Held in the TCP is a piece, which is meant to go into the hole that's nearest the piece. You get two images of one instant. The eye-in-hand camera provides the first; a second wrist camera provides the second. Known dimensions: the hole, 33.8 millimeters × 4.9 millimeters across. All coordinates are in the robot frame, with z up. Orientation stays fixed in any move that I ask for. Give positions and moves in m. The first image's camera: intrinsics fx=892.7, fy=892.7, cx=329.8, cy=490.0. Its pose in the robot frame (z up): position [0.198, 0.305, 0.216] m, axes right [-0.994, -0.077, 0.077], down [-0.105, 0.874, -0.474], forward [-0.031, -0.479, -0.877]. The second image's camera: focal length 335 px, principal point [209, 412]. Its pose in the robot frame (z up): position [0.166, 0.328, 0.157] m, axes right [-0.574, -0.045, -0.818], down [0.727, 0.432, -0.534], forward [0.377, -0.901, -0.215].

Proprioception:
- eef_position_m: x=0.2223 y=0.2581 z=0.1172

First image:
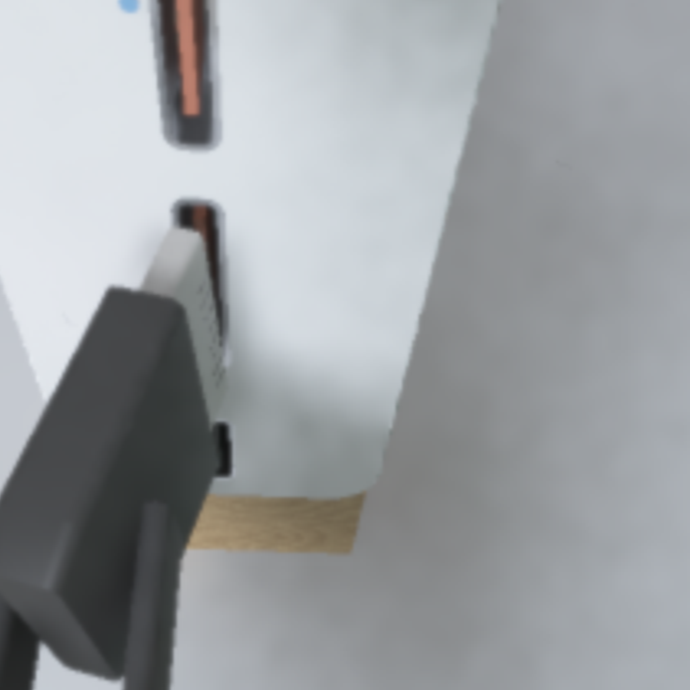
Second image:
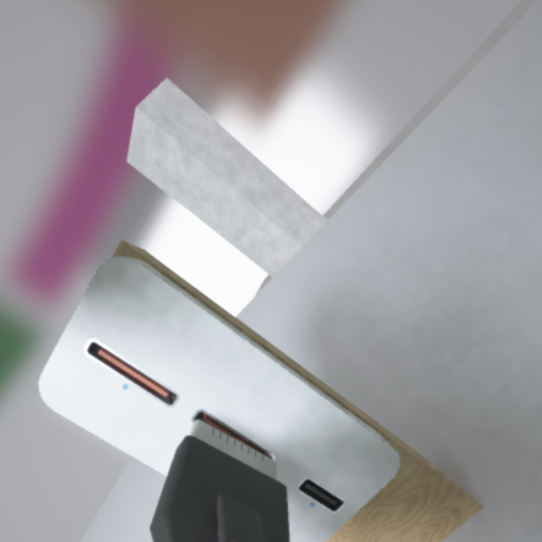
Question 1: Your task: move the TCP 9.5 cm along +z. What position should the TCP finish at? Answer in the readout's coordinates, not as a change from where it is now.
x=0.2223 y=0.2581 z=0.2122
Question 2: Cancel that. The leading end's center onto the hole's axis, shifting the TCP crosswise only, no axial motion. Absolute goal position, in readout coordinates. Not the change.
x=0.2223 y=0.2581 z=0.1172
